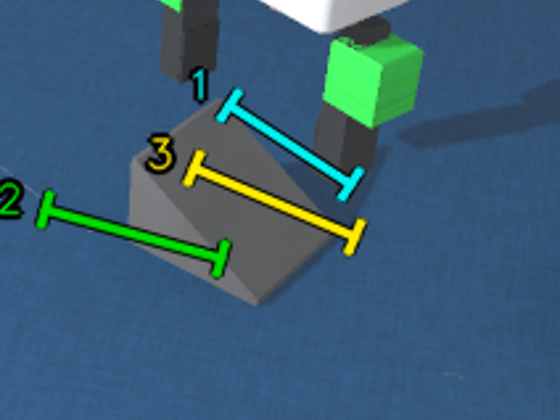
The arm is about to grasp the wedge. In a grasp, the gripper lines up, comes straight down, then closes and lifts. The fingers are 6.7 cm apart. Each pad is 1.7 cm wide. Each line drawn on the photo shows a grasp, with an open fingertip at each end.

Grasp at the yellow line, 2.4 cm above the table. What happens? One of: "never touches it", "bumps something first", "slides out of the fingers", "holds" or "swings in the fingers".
bumps something first
